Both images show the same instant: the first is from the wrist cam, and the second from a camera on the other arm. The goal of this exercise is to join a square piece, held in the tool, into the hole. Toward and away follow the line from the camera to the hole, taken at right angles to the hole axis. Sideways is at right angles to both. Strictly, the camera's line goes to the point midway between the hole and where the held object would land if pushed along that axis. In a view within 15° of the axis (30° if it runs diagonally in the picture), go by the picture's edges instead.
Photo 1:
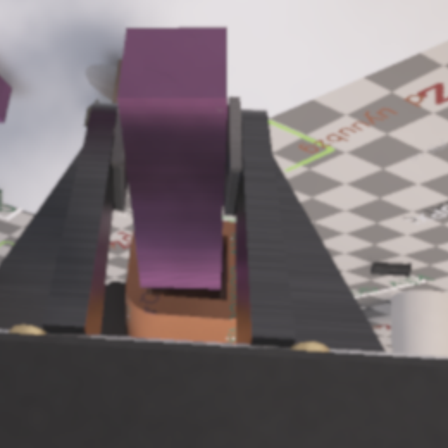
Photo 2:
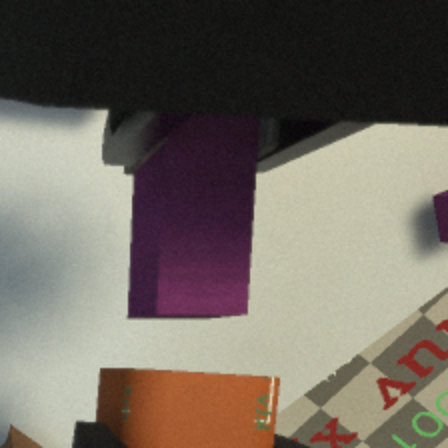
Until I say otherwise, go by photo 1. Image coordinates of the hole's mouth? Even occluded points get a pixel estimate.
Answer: (188, 264)
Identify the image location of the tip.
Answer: (181, 254)
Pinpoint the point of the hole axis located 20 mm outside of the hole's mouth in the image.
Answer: (192, 210)
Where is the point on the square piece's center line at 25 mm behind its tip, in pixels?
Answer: (178, 182)
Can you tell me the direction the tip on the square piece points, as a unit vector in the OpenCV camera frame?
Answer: [0.07, 0.62, 0.78]
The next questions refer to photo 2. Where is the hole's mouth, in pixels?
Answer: (176, 372)
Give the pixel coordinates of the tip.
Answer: (182, 316)
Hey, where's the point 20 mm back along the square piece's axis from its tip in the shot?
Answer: (188, 216)
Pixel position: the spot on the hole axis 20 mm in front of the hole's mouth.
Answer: (184, 278)
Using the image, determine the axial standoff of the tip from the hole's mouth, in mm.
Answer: 11.2 mm
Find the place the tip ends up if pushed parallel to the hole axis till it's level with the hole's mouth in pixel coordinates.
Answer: (177, 371)
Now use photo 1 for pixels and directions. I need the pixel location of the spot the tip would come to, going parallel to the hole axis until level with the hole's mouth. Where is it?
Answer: (179, 282)
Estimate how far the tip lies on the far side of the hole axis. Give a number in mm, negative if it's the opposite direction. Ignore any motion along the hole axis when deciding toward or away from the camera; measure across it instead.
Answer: -5.3
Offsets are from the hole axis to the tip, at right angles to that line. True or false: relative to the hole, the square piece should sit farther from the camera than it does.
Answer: True
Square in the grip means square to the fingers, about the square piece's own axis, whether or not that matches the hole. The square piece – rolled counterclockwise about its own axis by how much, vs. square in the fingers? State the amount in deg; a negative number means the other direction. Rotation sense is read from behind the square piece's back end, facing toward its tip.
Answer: 0
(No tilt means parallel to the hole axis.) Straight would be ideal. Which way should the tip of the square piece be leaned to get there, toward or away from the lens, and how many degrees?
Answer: Toward the lens, 2°
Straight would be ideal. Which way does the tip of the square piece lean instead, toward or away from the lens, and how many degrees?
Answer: Away from the lens, 2°
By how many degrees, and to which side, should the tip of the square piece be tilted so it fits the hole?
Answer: 3° to the left
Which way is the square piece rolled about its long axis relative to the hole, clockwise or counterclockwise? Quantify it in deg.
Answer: counterclockwise, 1°
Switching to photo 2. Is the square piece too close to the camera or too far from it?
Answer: Too close
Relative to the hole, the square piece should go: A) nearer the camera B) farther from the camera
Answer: B
